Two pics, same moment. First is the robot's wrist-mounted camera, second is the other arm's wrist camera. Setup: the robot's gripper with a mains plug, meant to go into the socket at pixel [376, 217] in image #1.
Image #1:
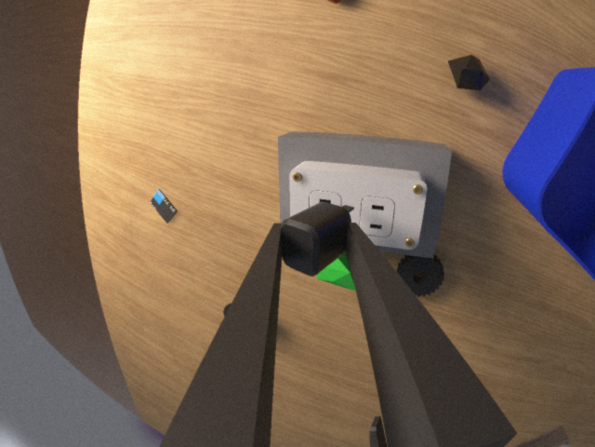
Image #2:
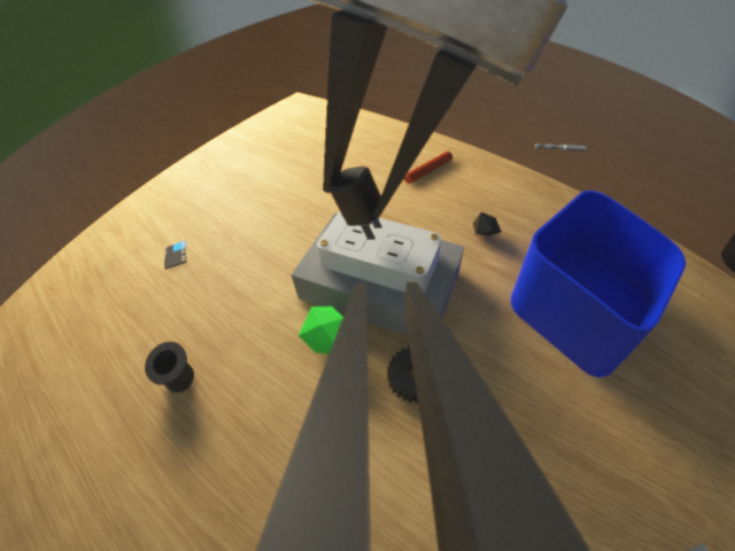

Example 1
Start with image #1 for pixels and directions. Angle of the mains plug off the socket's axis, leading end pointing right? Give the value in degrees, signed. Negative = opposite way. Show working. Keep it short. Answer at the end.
Leading end at (349, 216)
50 mm back along its center line: (296, 249)
If it were straight, that would be at (331, 258)
The difference has a component of 36.9 px left
At about 2.13 px/mm, that's 36.9 / 2.13 = 17.3 mm
Its back end leans asin(17.3 / 50) = 20° that way, so its leading end points right
So: 20

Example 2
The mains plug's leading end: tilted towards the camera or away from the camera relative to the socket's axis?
Towards
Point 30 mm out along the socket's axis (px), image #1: (372, 238)
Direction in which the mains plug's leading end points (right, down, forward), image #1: [0.63, -0.33, 0.70]
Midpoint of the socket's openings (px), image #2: (395, 248)
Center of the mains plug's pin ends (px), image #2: (375, 233)
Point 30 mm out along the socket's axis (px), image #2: (395, 217)
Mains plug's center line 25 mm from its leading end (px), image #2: (362, 206)
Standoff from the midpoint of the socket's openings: 7.8 mm
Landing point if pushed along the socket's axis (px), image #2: (375, 241)
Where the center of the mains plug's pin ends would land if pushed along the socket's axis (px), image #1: (351, 212)
